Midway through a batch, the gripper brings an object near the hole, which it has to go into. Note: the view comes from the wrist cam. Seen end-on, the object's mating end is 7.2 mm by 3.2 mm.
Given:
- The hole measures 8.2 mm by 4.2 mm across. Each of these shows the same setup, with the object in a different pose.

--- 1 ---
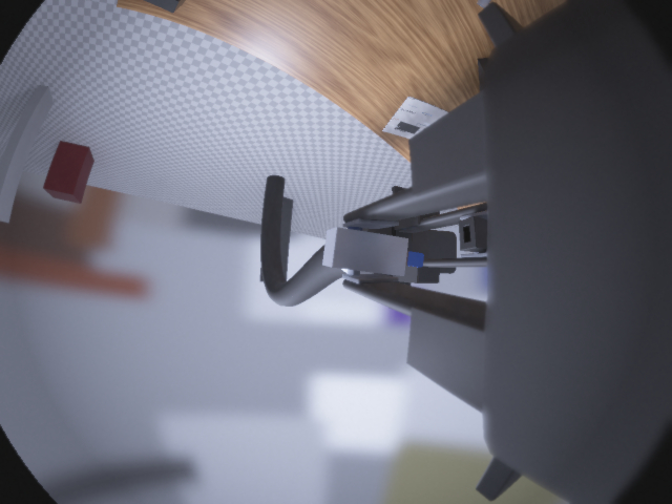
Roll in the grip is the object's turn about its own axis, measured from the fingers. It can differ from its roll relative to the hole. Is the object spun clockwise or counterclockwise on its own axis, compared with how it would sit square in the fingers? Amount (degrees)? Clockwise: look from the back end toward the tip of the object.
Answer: 0 degrees
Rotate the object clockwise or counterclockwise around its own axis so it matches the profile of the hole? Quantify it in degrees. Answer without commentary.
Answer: 7 degrees counterclockwise
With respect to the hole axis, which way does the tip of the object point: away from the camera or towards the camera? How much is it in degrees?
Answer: 0 degrees
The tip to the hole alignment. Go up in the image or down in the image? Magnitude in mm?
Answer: 15.7 mm up
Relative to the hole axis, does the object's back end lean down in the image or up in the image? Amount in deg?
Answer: 4 degrees up
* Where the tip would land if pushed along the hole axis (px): x=440, y=261
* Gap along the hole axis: 13.5 mm

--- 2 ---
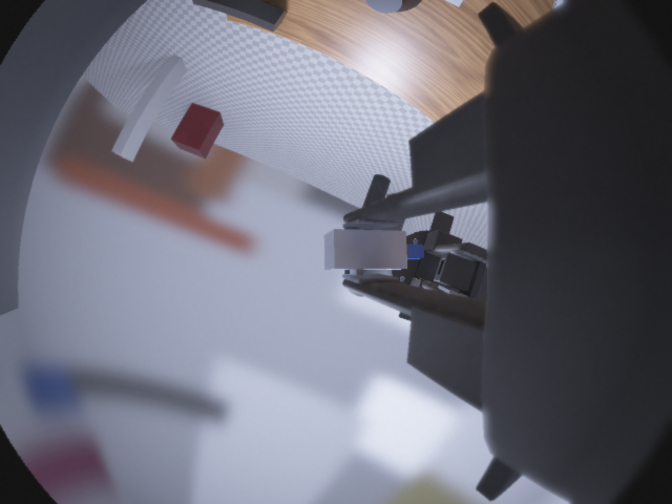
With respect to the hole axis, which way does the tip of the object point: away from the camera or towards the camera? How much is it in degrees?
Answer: 28 degrees away
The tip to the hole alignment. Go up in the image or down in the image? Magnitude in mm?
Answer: 4.1 mm down
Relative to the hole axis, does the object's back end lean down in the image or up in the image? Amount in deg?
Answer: 16 degrees down
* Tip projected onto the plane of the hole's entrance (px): x=442, y=259
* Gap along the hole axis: 12.0 mm

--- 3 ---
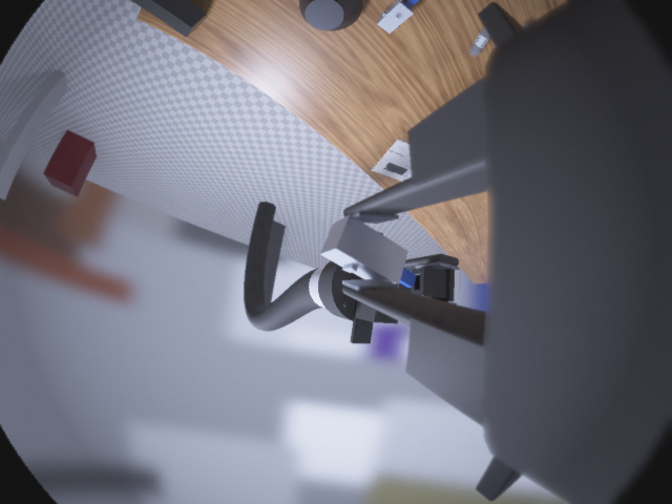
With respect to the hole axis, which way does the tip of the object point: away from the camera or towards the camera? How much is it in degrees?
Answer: 3 degrees away
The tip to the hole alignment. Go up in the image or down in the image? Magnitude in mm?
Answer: 0.1 mm up
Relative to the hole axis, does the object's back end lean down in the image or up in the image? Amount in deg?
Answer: 16 degrees up
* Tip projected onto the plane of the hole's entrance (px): x=417, y=282
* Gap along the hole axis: 2.8 mm

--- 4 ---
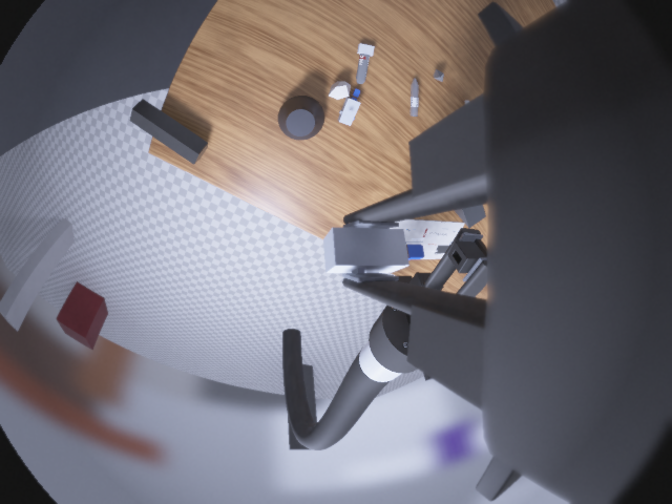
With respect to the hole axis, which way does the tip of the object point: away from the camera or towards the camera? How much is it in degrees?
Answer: 6 degrees away
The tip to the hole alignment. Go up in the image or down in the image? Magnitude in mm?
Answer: 2.3 mm down
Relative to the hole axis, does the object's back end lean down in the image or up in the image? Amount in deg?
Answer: 1 degree down
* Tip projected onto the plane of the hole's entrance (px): x=457, y=252
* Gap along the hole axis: 25.1 mm

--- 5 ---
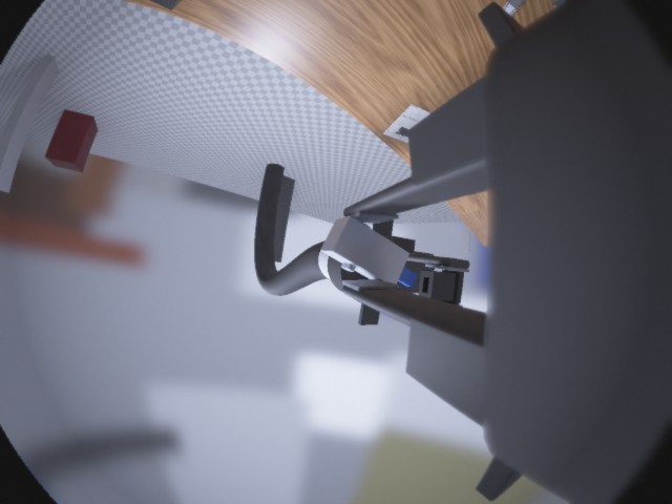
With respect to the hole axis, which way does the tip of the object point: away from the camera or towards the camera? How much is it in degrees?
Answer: 5 degrees away
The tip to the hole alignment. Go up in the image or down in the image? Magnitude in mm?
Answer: 1.4 mm down
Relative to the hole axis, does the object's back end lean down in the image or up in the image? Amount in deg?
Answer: 20 degrees up
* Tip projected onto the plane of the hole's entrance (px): x=422, y=281
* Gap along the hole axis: 6.3 mm

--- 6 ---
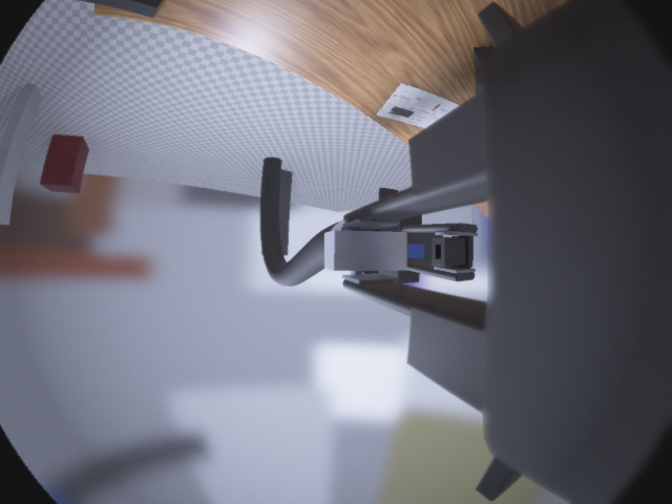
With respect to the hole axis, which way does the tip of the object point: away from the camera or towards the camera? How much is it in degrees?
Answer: 0 degrees
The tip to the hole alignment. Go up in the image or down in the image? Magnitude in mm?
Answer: 0.0 mm
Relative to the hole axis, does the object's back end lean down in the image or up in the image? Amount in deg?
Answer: 0 degrees
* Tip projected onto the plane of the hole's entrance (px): x=438, y=251
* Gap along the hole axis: 11.2 mm

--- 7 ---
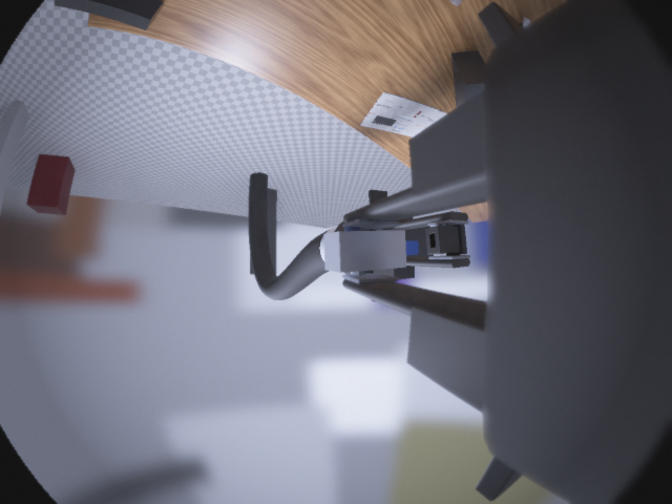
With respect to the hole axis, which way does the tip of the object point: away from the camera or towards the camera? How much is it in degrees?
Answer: 5 degrees away
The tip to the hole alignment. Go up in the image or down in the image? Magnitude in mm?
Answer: 3.9 mm up
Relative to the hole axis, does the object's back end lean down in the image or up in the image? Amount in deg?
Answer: 1 degree down
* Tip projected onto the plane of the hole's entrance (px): x=432, y=247
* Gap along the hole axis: 11.8 mm

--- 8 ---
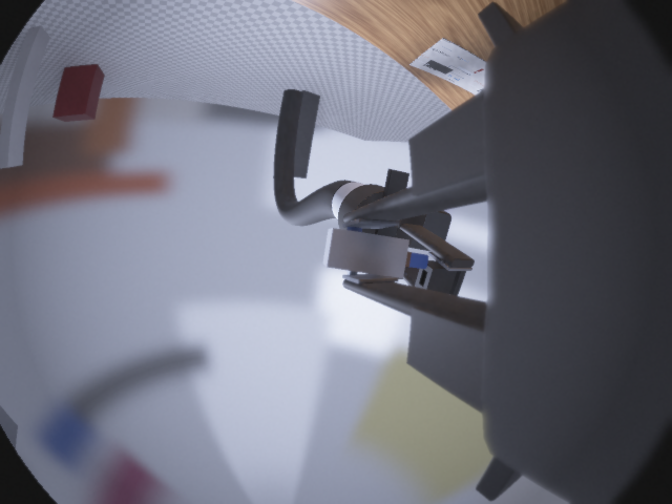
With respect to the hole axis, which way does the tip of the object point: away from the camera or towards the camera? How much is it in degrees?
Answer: 5 degrees towards
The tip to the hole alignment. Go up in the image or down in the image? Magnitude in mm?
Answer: 8.2 mm down
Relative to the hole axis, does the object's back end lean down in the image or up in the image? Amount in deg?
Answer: 5 degrees up
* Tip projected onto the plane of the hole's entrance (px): x=427, y=261
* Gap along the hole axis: 0.5 mm
